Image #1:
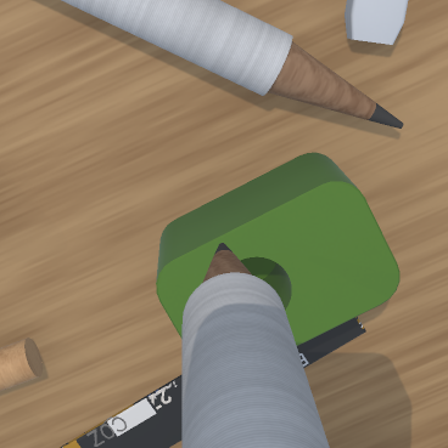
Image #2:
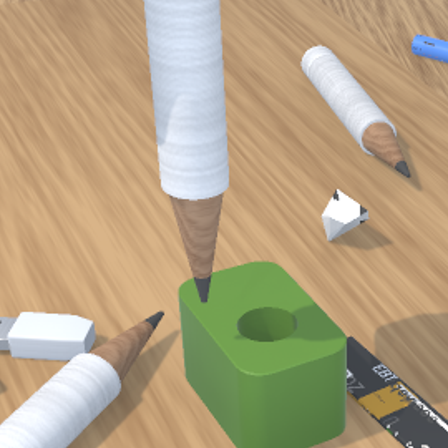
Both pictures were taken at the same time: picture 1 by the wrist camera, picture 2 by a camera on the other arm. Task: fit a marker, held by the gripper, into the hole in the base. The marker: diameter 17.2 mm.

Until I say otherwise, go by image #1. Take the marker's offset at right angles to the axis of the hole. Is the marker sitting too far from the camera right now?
No
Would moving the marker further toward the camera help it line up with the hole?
No
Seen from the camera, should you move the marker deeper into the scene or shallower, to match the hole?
Deeper
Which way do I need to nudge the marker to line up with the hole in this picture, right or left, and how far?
Right, 5.3 mm
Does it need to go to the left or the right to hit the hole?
right
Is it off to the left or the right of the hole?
left
